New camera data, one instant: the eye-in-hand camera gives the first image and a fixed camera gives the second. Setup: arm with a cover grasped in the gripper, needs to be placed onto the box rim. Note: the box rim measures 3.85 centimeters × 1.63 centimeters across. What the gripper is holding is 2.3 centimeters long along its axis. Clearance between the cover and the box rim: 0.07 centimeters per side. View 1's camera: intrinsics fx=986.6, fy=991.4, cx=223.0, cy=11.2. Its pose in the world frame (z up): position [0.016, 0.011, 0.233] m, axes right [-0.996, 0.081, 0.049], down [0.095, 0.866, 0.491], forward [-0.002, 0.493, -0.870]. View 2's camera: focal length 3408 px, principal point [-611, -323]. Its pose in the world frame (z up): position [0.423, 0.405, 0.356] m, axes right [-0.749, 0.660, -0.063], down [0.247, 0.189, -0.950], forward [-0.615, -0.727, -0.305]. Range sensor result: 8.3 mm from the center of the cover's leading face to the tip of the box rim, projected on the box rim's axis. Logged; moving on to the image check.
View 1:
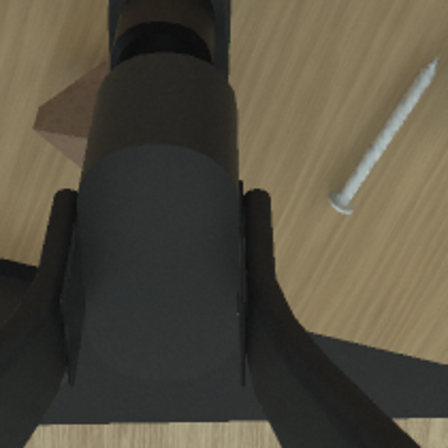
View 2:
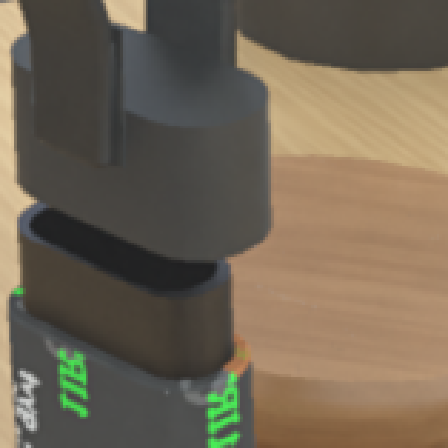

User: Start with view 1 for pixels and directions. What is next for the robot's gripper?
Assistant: Shift the cover 1.9 mm left and 3.0 mm towards the camera. Then push it straight on.
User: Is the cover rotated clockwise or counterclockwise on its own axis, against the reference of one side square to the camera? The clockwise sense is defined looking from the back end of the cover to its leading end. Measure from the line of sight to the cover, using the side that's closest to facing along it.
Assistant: Counterclockwise
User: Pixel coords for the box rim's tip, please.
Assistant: [162, 122]
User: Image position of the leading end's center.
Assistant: [168, 169]
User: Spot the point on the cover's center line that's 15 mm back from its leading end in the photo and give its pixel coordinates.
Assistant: [163, 233]
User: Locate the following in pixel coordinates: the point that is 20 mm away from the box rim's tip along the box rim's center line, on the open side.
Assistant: [151, 201]
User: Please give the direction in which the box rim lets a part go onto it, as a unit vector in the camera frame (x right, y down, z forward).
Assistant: [0.02, -0.49, 0.87]
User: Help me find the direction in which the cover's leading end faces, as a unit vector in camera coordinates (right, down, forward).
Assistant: [0.00, -0.49, 0.87]
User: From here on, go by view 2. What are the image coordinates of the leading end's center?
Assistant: [141, 201]
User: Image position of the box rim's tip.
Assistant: [121, 245]
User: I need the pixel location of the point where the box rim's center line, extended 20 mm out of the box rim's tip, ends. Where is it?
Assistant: [115, 132]
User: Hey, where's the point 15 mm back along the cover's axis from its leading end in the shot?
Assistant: [138, 115]
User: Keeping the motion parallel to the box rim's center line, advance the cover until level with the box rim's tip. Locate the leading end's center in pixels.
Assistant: [143, 248]
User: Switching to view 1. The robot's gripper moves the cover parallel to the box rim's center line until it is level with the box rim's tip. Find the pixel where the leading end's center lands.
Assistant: [171, 138]
